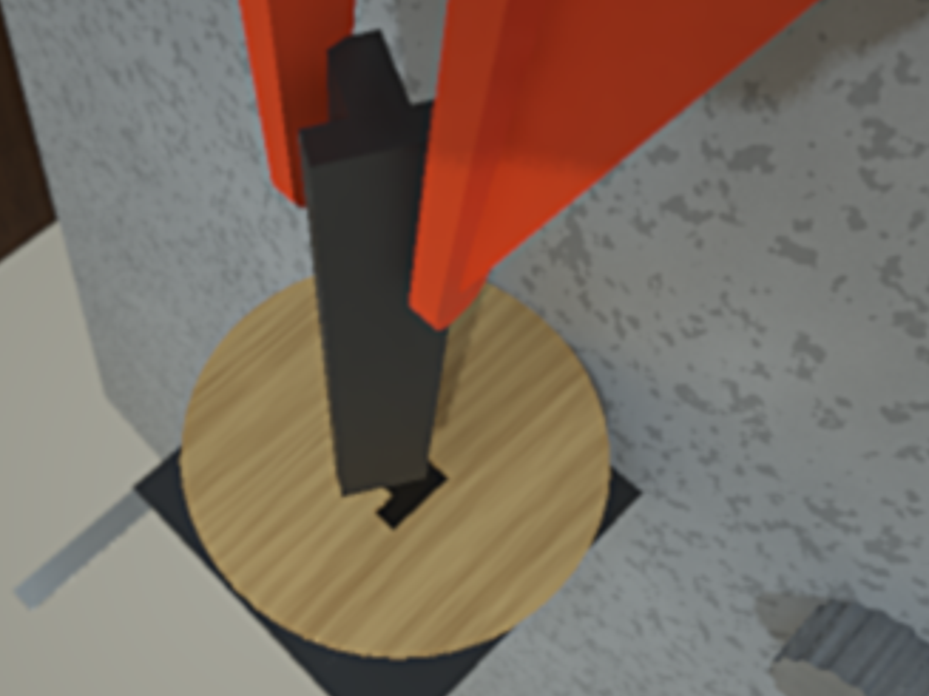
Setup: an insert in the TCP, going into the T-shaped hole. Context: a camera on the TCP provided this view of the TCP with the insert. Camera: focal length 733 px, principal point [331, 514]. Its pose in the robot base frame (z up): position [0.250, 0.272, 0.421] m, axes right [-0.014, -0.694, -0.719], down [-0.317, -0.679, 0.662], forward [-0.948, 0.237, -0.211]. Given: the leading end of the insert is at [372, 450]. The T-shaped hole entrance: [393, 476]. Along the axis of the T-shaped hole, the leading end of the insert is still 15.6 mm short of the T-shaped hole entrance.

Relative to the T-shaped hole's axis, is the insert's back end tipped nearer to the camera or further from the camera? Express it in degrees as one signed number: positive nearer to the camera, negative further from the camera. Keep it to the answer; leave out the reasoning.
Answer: -3
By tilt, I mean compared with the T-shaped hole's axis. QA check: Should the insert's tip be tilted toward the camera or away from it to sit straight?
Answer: The tip should be tilted 3° away from the camera.
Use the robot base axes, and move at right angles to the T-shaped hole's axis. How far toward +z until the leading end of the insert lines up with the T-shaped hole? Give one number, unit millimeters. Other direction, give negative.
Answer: -4.0
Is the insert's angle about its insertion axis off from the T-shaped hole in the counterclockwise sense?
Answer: No.
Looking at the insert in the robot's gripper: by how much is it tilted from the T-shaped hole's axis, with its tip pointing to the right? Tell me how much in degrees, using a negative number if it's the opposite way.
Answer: 3
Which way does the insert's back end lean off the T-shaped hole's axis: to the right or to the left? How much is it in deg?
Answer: Left, 3°
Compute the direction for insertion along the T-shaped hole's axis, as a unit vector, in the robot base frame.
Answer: [-1.00, 0.00, 0.00]
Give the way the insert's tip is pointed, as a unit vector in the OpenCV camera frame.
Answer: [0.05, 0.38, 0.92]
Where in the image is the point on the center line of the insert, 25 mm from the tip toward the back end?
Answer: [372, 389]
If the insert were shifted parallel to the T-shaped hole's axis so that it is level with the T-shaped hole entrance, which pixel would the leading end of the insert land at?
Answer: [370, 476]
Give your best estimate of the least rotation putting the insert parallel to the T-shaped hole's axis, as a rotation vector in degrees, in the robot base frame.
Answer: [0, -1, -4]
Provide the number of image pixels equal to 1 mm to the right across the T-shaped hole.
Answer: 4.2
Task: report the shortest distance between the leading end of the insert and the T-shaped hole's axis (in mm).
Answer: 5.5 mm
